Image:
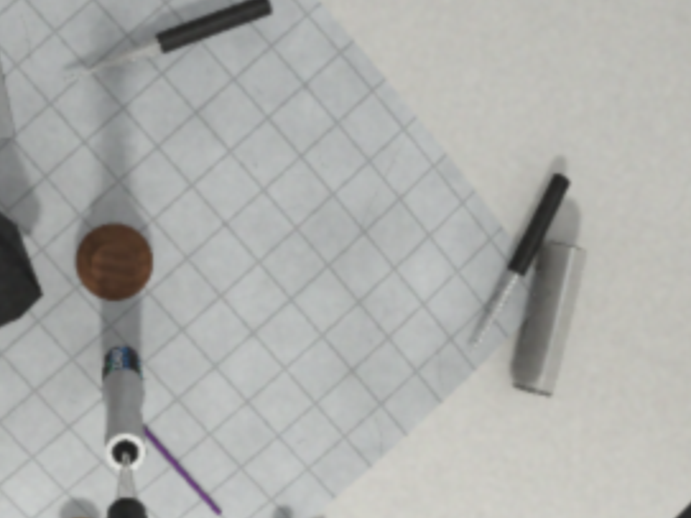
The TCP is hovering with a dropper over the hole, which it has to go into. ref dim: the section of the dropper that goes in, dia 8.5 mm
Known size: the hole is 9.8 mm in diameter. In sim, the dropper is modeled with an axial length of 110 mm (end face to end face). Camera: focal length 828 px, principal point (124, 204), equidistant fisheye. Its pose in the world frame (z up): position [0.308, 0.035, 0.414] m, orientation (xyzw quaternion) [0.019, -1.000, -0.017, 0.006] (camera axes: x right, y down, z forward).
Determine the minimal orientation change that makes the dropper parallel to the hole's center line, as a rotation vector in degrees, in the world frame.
[0, 0, 0]
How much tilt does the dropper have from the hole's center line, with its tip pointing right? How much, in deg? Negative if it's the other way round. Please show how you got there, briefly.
Tip at (125, 455)
50 mm back along its center line: (126, 513)
If it were straight, that would be at (127, 514)
The difference has a component of 1.2 px left
At about 3.63 px/mm, that's 1.2 / 3.63 = 0.3 mm
Its tail end leans asin(0.3 / 50) = 0° that way
=> 0
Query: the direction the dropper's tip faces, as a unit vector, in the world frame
[-0.01, 0.00, -1.00]
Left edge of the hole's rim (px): (111, 453)
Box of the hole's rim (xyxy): [111, 439, 139, 465]
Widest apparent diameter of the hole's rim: 28 px
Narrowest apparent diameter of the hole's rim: 26 px
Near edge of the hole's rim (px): (124, 439)
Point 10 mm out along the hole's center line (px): (125, 462)
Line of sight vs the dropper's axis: 19°
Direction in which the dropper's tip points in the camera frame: [-0.01, -0.03, 1.00]
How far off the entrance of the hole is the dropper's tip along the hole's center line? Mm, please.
Unclear at this size: probably 0 to 27 mm. A closer look would settle it.
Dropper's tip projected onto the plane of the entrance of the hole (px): (125, 444)
